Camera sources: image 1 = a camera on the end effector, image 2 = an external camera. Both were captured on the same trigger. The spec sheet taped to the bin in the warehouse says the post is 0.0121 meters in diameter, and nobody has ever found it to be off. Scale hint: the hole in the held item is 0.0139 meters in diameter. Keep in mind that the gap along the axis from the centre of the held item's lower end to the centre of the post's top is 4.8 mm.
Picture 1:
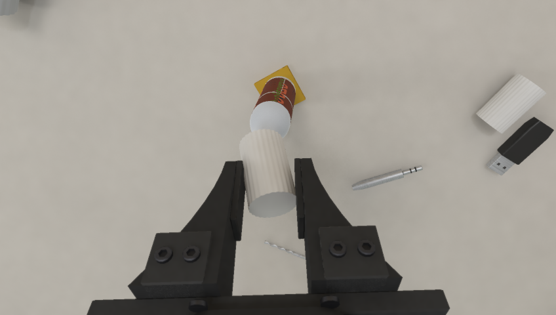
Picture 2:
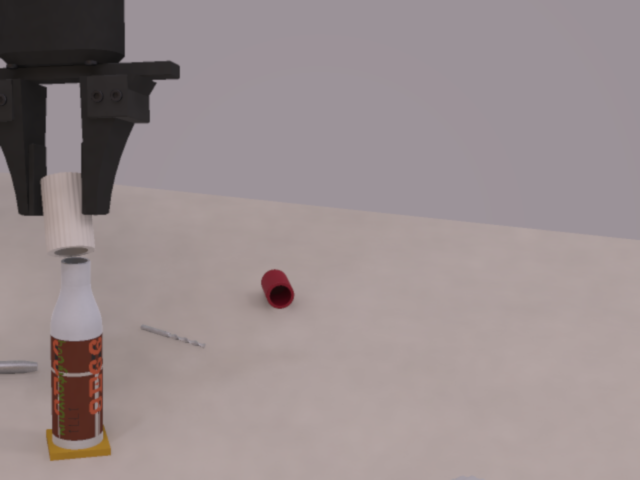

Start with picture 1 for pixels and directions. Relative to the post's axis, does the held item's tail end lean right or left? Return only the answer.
Right

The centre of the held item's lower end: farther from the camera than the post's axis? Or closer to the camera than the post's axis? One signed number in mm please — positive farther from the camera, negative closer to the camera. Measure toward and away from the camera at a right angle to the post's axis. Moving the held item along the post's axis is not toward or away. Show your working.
Picture 1: leading end at [261, 144], post at [262, 146]
Picture 2: leading end at [71, 251], post at [75, 260]
Let g be the gap along the axis, d the offset away from picture 1's camera, and s the offset to the right in picture 1
s ≈ -0.9 mm
In picture 1 it looks -0.8 mm out along the axis: 0.47 g + 0.88 d + 0.01 s = -0.8
In picture 2 it looks 3.8 mm out along the axis: 0.96 g + 0.2 d + 0.18 s = 3.8
Solving: g = 4.9 mm, d = -3.5 mm
Answer: -3.5

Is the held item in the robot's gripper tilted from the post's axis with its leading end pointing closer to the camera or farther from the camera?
Closer
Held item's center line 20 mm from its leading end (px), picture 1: [268, 181]
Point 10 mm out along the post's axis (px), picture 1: [259, 156]
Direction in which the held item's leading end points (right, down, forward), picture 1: [-0.18, -0.78, 0.60]
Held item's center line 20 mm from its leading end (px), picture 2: [66, 205]
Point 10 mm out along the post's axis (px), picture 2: [75, 237]
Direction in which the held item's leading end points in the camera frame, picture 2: [0.14, 0.97, -0.22]
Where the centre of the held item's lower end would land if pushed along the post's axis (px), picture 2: [71, 262]
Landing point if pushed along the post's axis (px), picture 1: [262, 139]
